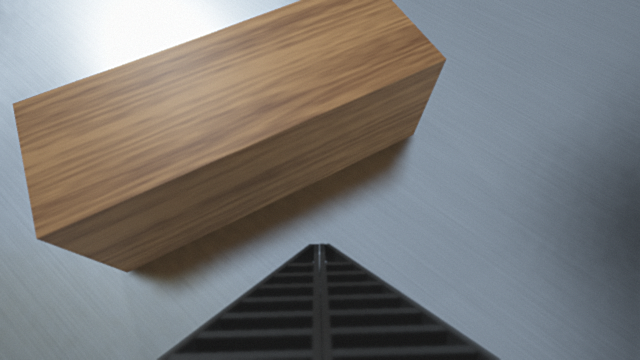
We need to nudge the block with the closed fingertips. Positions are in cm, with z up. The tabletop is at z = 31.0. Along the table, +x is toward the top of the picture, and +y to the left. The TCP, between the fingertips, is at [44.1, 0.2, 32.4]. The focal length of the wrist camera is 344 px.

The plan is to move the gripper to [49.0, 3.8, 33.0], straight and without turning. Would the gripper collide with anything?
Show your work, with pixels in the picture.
Path of the gripper's tip: [319, 252] to [228, 123]
Height above the table: 1.4 cm to 2.0 cm
After 2.8 cm, a finger hits the block at [265, 181].
Answer: Yes.
